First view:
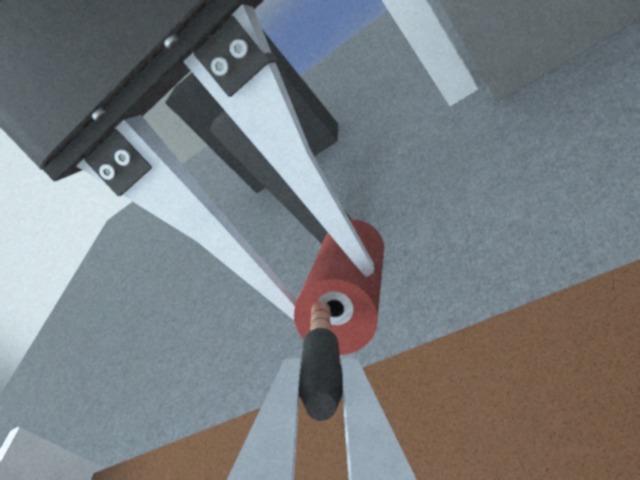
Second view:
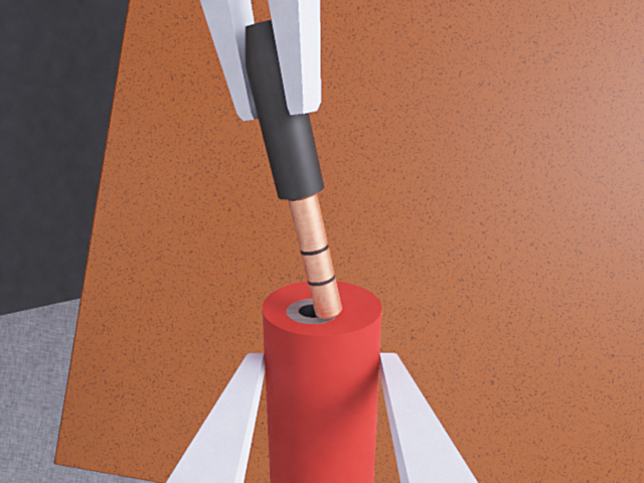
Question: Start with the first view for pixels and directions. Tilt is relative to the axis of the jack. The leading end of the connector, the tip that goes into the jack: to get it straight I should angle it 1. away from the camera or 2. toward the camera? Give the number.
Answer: 2
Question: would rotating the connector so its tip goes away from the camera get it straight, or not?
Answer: no
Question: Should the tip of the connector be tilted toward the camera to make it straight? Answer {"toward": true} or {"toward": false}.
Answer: {"toward": true}
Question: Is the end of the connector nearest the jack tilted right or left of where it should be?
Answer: left
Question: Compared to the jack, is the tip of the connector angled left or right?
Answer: Left.
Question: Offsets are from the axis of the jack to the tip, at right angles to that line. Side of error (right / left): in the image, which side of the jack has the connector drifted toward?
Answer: Left
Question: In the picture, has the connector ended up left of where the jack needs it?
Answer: Yes
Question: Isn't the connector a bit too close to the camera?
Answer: No
